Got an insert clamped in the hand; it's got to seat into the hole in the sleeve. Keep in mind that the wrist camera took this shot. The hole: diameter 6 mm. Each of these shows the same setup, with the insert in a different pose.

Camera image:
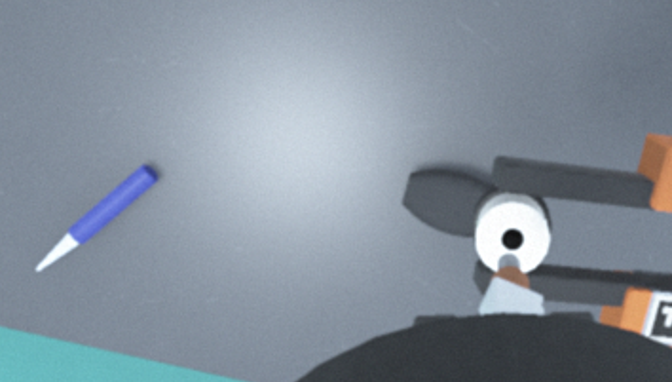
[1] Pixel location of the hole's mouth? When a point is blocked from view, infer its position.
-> [512, 239]

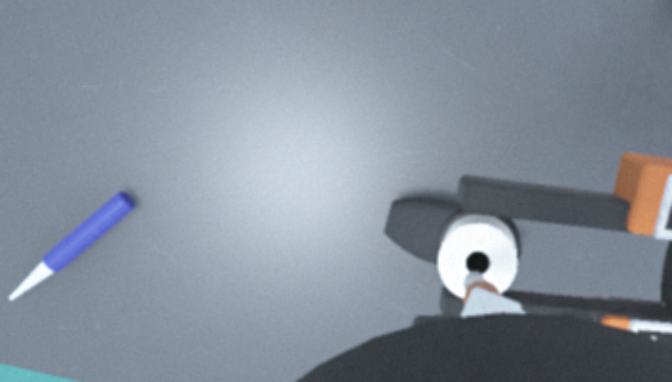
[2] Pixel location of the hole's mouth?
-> [477, 263]

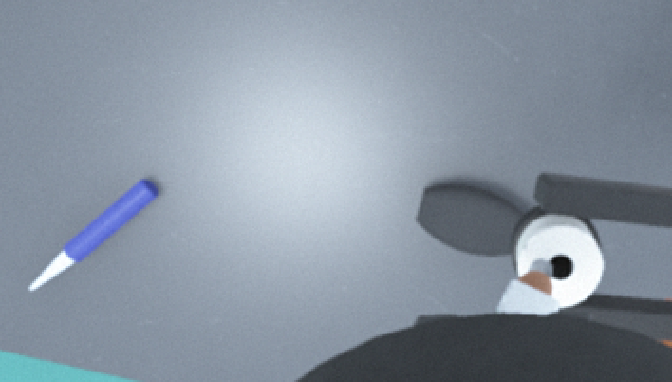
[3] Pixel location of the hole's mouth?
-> [560, 267]

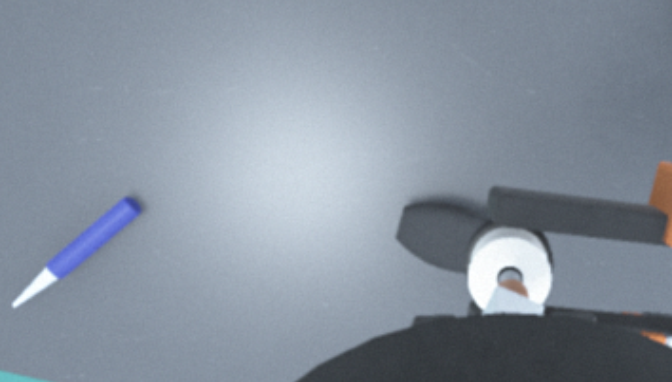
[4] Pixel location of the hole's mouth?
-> [509, 279]

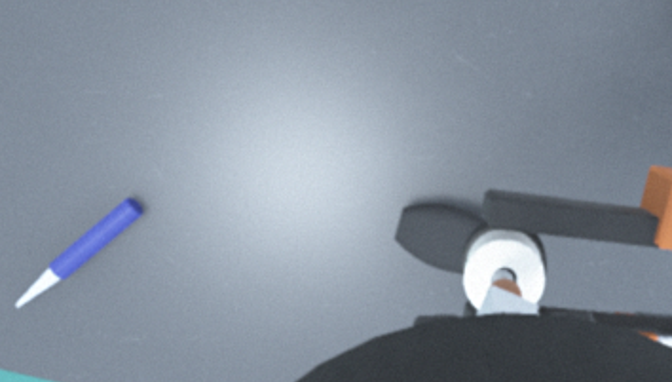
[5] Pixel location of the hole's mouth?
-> [504, 280]
